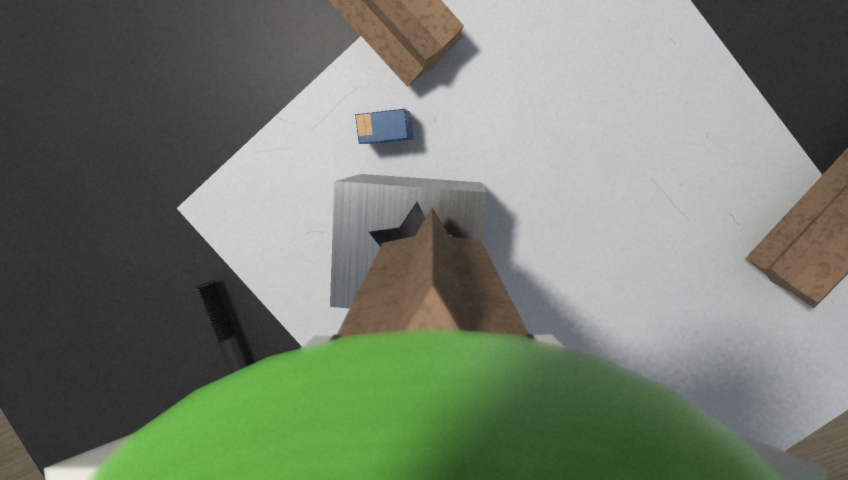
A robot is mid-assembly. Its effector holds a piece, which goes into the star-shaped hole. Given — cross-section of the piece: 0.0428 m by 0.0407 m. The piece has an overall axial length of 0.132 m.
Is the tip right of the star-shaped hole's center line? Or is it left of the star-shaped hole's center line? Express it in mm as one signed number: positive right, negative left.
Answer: 9.9
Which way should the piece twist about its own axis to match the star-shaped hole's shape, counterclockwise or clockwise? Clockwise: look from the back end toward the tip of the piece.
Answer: Clockwise
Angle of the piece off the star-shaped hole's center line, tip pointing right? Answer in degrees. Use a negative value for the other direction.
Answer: -3.3
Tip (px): (432, 258)
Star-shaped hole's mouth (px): (414, 250)
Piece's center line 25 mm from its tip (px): (432, 271)
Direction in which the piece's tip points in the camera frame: [0.01, -0.18, 0.98]
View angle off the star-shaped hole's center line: 12.0 deg
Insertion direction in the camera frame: [0.06, -0.18, 0.98]
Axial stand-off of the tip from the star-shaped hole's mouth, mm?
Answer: Can't tell exactly when looking along the axis: roughly 0 to 27 mm. A side view would settle it.
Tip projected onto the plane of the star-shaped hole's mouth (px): (434, 249)
